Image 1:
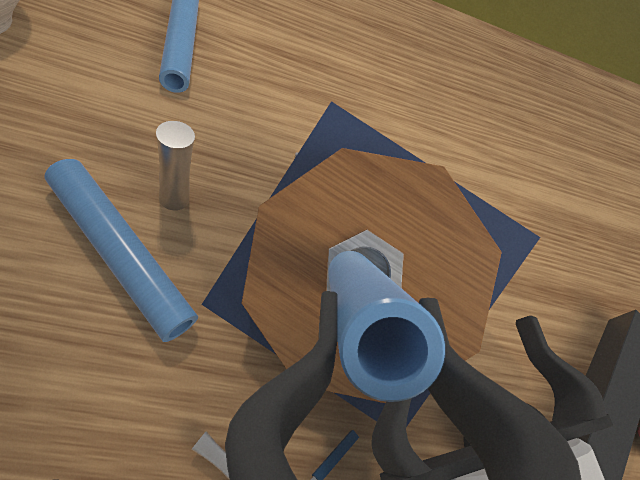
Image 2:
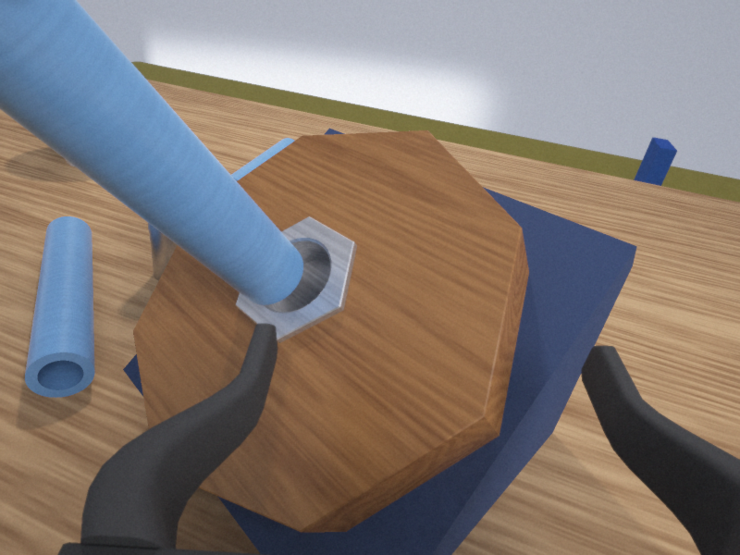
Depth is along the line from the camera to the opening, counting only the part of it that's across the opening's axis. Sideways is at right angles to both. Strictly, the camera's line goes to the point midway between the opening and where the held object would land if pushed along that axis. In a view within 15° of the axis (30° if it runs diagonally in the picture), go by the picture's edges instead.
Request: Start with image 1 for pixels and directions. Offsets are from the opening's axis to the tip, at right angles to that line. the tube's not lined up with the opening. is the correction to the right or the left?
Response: to the right

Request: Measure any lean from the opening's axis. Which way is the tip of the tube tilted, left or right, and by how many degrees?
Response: Left, 3.5 degrees
